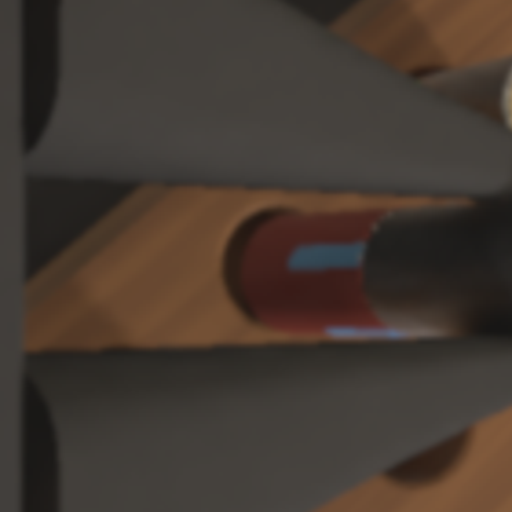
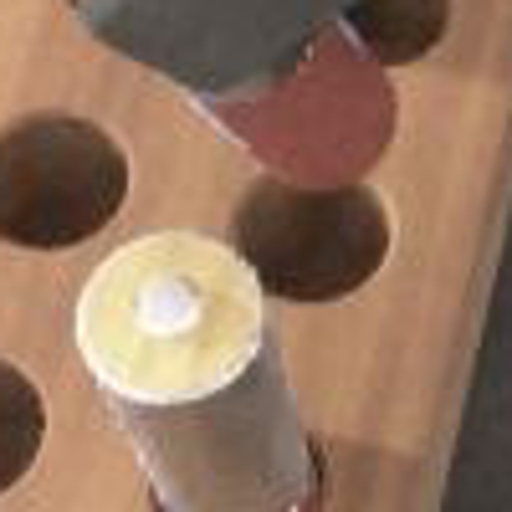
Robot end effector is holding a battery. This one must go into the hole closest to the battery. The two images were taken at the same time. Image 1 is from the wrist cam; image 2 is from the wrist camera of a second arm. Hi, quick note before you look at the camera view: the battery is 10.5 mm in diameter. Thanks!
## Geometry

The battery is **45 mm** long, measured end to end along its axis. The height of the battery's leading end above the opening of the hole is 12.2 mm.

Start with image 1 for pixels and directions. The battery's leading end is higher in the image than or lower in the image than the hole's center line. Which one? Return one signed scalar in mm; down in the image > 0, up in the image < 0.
0.7

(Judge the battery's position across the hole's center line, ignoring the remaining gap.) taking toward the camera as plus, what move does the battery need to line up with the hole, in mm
-2.9 mm

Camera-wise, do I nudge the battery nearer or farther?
farther

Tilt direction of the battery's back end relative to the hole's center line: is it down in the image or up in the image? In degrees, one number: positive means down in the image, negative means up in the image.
-1

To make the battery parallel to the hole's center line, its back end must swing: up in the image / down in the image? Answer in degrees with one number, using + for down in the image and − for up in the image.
1

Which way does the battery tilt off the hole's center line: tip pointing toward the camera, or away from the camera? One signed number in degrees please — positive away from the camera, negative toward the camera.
-17

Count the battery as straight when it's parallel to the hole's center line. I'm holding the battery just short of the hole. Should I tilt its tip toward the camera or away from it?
Away from the camera.

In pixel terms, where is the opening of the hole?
(282, 266)

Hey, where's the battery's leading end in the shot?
(290, 274)

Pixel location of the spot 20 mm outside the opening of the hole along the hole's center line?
(350, 266)

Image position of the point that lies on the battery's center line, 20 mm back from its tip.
(428, 270)

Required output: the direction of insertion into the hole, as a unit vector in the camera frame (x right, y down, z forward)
[-0.43, -0.01, 0.90]

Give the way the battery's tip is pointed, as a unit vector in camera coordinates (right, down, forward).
[-0.67, 0.01, 0.74]

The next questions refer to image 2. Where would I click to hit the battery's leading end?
(326, 119)

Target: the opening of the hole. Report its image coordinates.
(313, 229)

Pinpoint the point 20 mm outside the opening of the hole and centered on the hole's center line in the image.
(285, 89)

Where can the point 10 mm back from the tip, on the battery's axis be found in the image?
(278, 69)

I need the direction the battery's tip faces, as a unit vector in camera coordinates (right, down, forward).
[0.23, 0.23, 0.95]

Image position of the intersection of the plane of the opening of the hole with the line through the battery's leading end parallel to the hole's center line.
(340, 202)

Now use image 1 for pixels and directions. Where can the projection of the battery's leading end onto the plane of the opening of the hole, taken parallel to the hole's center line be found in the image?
(252, 273)
